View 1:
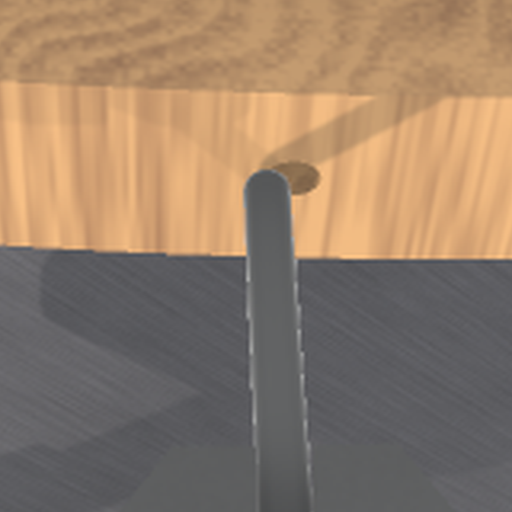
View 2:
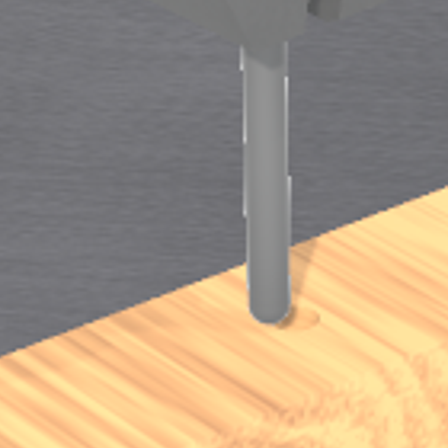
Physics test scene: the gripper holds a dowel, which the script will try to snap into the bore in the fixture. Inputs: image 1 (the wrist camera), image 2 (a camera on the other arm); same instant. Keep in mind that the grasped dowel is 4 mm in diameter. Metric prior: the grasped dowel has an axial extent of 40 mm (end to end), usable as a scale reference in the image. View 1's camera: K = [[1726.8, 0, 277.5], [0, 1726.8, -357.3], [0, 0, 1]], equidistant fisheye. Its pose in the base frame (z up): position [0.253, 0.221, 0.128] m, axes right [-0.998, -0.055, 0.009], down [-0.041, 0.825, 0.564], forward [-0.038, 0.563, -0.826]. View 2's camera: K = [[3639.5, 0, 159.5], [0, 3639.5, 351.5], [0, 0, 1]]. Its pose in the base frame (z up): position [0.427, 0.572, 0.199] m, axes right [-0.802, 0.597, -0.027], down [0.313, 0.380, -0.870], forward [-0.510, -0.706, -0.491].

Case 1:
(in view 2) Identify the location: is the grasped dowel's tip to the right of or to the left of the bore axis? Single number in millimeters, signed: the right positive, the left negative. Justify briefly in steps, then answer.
Leading end at (269, 322), bore at (294, 318)
Gap along the axis ≈ 0.2 mm
Pushed straight in, it lands at (269, 323)
Its miss has a component of 24.8 px to the left
Scale that way ≈ 10.78 px/mm
Offset = 24.8 / 10.78 = 2.3 mm
Answer: -2.3
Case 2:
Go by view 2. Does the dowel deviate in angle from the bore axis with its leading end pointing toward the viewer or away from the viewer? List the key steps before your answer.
Leading end at (269, 322)
20 mm back along its center line: (265, 122)
If it were straight, that would be at (266, 127)
The difference has a component of 6.1 px away from the viewer
At about 4.86 px/mm, that's 6.1 / 4.86 = 1.3 mm
Its rear end leans asin(1.3 / 20) = 4° that way, so its leading end points toward the viewer
Answer: toward
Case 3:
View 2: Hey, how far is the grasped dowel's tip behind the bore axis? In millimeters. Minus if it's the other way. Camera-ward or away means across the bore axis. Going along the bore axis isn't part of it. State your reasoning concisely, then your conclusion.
View 2: leading end at (269, 322), bore at (294, 318)
View 1: leading end at (265, 174), bore at (293, 178)
Let g be the gap along the axis, d the offset away from view 2's camera, and s the offset to the right in view 2
s ≈ -2.3 mm
In view 2 it looks -0.3 mm out along the axis: 0.87 g + 0.48 d = -0.3
In view 1 it looks -0.4 mm out along the axis: 0.79 g - 0.45 d + 0.41 s = -0.4
Solving: g = 0.2 mm, d = -0.9 mm
Answer: -0.9
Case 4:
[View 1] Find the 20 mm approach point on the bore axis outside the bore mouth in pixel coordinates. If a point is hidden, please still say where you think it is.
(296, 374)
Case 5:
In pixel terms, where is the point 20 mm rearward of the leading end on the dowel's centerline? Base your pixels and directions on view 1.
(276, 364)
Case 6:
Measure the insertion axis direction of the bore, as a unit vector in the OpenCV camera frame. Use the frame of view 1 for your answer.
[-0.01, -0.56, 0.83]
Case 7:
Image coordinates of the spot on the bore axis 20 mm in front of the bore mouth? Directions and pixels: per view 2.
(292, 124)
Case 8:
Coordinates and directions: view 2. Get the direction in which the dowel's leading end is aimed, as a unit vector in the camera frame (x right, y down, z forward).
[0.03, 0.90, 0.44]
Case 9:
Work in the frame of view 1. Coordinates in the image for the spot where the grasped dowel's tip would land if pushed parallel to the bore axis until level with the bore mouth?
(265, 173)
